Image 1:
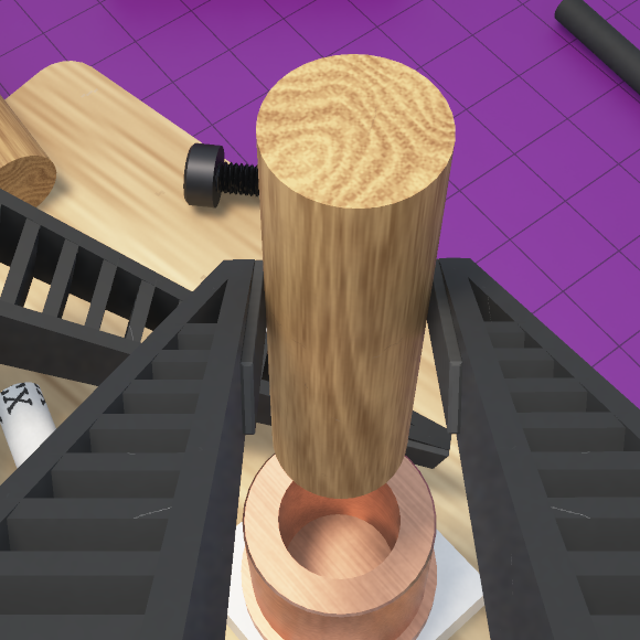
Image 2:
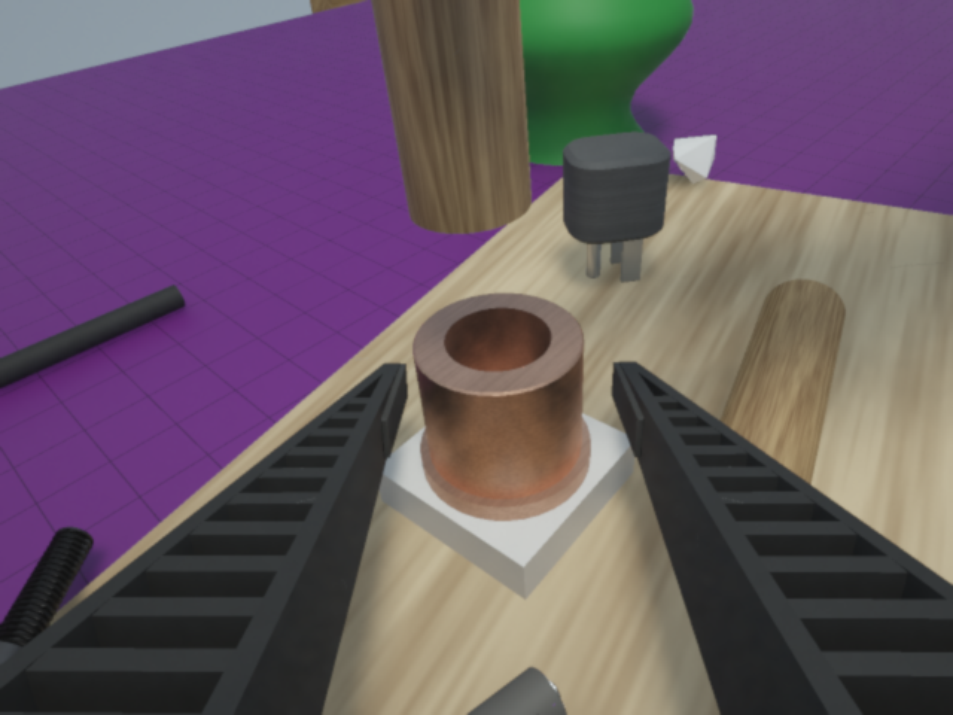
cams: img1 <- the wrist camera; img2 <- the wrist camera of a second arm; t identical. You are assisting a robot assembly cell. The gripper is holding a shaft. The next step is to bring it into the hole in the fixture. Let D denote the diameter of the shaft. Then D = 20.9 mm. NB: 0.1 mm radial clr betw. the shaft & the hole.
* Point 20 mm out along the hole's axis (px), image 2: (491, 246)
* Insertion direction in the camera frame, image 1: [0.03, 0.55, 0.84]
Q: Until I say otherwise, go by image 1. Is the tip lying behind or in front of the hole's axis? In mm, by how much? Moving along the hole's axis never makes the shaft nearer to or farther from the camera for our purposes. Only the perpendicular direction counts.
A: 3.0 mm behind
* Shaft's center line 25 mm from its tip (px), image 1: (343, 356)
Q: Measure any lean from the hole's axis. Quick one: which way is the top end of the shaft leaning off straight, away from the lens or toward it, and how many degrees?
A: Away from the lens, 2°
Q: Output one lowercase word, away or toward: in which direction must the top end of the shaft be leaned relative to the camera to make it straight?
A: toward
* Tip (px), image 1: (339, 435)
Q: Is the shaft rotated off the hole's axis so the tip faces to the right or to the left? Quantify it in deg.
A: 1° left
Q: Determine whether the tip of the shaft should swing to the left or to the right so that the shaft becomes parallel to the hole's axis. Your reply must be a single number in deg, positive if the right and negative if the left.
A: +1
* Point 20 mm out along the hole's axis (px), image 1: (339, 474)
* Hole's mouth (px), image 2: (497, 337)
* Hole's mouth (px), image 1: (339, 518)
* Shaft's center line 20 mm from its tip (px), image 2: (455, 84)
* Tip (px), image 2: (470, 205)
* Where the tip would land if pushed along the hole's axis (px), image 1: (339, 501)
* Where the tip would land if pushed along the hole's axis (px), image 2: (482, 339)
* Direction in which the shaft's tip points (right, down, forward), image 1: [0.01, 0.57, 0.82]
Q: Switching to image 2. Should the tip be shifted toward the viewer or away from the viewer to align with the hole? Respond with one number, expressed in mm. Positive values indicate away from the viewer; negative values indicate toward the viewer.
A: +0.3
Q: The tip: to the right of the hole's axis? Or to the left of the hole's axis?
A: Left
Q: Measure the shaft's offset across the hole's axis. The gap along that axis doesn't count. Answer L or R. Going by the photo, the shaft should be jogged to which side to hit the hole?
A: R
